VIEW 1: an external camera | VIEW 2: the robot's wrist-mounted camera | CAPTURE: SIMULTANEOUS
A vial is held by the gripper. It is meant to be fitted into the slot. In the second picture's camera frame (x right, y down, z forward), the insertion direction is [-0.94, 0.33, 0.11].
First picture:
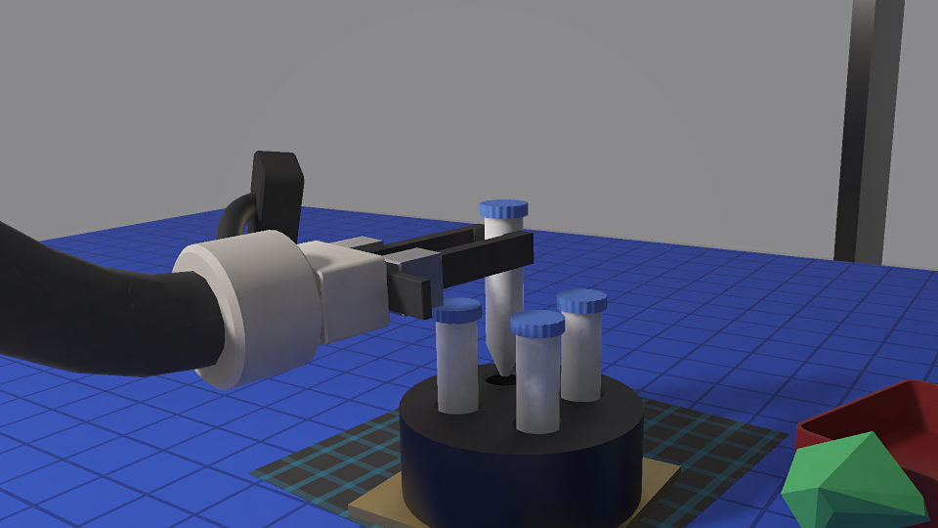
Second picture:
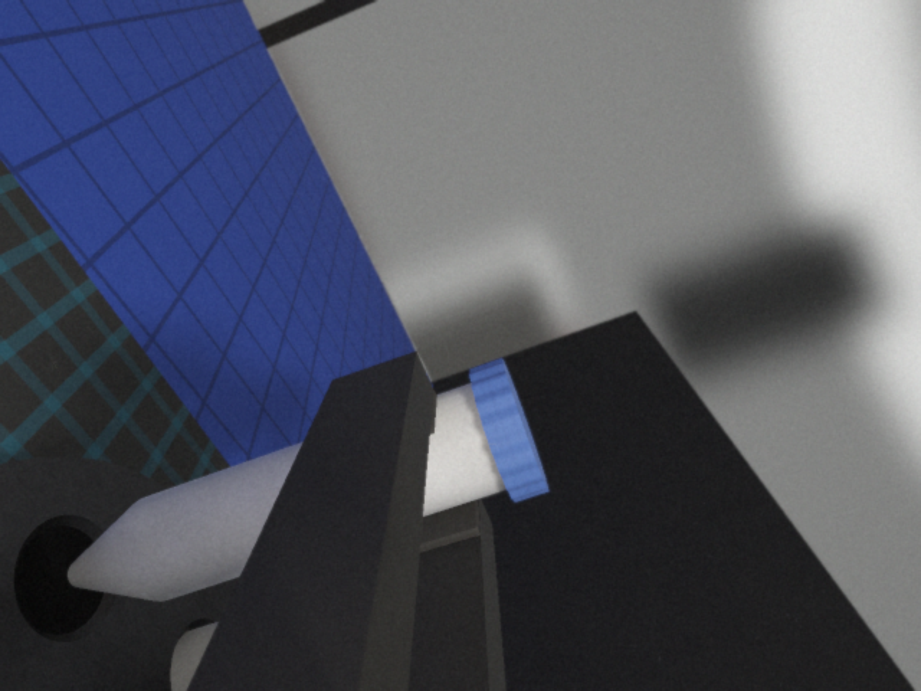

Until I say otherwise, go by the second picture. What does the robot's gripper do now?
It's lined up and straight, so guide it straight in.
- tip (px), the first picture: (505, 374)
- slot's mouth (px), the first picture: (505, 377)
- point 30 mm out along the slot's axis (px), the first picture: (504, 332)
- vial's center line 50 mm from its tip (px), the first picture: (504, 298)
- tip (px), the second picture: (78, 574)
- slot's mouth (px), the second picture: (71, 575)
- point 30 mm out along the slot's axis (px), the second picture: (184, 537)
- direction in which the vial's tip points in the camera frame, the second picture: [-0.94, 0.33, 0.10]
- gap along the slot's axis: 2 mm
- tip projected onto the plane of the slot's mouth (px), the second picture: (71, 576)
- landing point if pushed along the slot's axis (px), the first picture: (505, 377)
